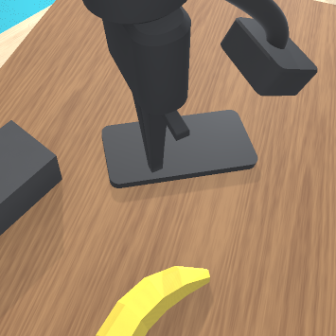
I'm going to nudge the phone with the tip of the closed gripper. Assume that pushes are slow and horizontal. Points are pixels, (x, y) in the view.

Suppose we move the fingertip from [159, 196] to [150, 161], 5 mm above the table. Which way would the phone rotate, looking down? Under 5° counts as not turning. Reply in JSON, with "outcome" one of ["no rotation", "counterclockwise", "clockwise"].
{"outcome": "clockwise"}
